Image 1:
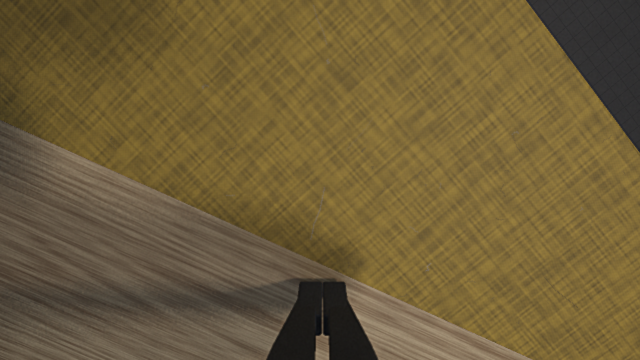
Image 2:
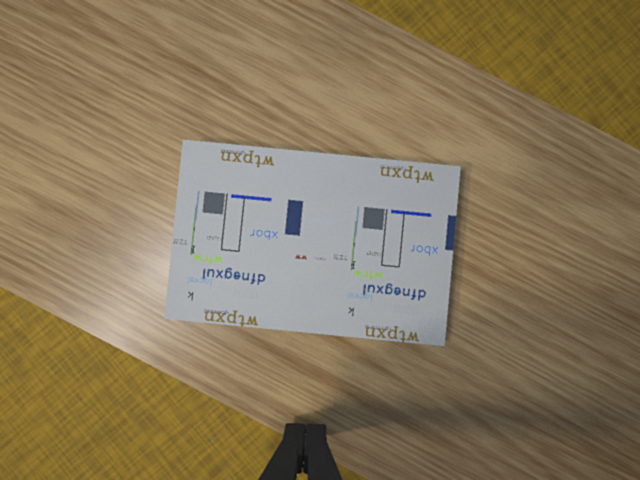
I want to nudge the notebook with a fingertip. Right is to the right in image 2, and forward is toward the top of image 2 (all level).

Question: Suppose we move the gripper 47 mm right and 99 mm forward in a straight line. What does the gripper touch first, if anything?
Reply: The notebook
